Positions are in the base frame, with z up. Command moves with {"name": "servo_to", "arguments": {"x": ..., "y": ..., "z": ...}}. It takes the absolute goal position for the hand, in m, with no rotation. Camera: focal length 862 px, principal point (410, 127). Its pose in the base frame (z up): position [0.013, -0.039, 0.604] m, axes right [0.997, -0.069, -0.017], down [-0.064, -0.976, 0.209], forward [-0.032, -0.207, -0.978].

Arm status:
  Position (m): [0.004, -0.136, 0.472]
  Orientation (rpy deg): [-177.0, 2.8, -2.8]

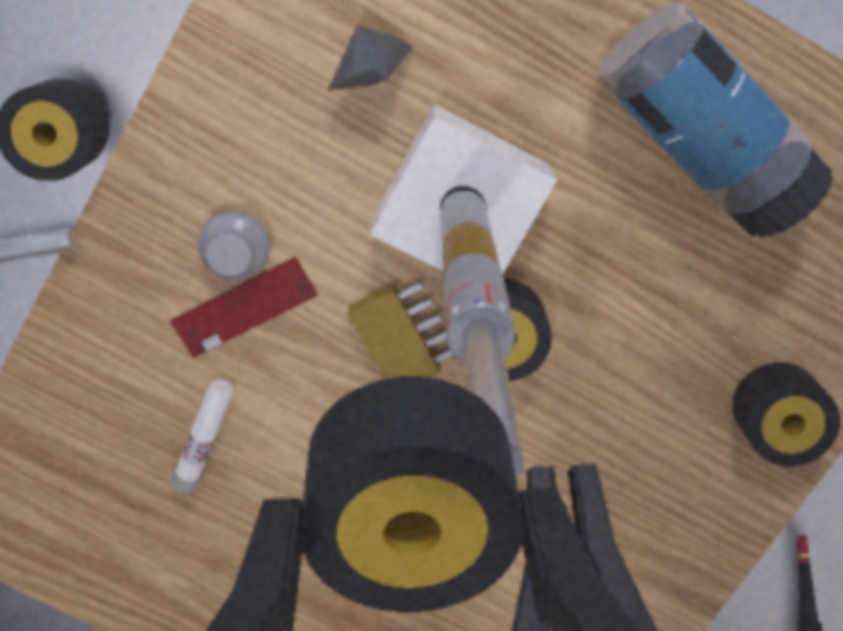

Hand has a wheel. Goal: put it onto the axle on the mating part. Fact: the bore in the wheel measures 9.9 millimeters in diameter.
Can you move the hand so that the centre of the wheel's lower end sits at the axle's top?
{"name": "servo_to", "arguments": {"x": 0.021, "y": -0.141, "z": 0.468}}
